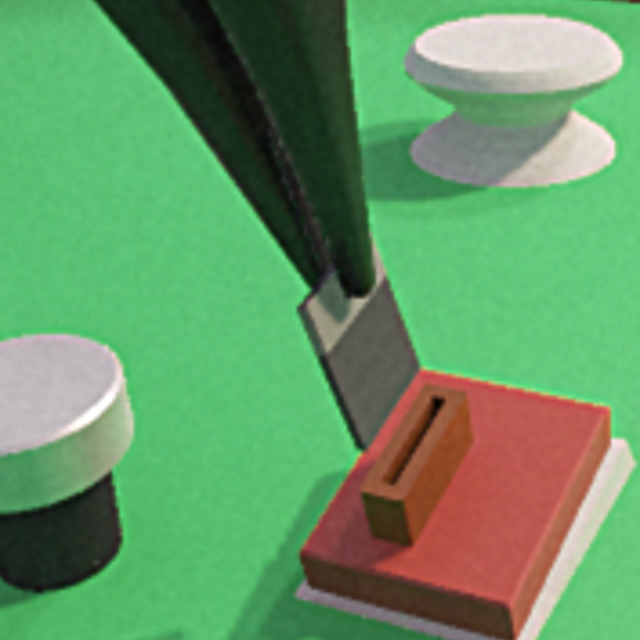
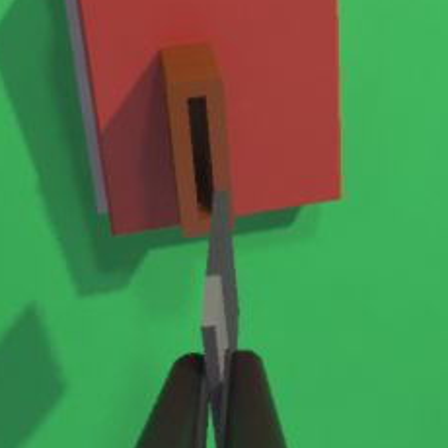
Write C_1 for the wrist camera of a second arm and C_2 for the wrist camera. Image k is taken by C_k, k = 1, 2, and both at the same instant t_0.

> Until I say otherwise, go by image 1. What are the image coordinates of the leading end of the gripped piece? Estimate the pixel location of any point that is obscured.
[390, 409]
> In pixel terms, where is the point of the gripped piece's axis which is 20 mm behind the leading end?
[355, 322]
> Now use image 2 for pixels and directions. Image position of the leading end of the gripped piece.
[227, 251]
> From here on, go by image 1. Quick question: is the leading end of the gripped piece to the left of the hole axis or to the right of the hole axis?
left
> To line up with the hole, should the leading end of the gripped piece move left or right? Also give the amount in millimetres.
right, 3.3 mm
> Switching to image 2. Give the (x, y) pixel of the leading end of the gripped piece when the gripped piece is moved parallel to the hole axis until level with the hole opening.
[213, 197]
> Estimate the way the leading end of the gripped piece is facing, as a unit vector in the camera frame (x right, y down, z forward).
[-0.05, -0.43, 0.90]
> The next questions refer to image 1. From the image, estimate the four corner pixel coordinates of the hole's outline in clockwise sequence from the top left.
[433, 395], [447, 398], [394, 485], [379, 482]
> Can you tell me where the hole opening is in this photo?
[414, 439]
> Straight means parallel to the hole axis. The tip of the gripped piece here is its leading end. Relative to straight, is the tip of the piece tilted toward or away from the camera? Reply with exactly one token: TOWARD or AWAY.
TOWARD
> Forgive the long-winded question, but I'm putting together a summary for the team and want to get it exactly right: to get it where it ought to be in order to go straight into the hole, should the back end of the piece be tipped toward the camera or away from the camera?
Toward
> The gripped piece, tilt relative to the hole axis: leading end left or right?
right
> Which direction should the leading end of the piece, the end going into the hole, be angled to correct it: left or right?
left
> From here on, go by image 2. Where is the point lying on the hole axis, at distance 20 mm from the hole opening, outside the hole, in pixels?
[219, 227]
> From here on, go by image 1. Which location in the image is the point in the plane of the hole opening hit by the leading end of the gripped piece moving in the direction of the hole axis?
[403, 469]
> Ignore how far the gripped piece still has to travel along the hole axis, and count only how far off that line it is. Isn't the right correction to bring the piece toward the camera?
No
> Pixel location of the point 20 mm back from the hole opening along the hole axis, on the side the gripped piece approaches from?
[399, 363]
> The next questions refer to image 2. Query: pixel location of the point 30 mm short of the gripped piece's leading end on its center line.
[217, 384]
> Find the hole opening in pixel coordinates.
[202, 160]
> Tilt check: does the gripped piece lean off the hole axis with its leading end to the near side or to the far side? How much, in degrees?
far side, 3°
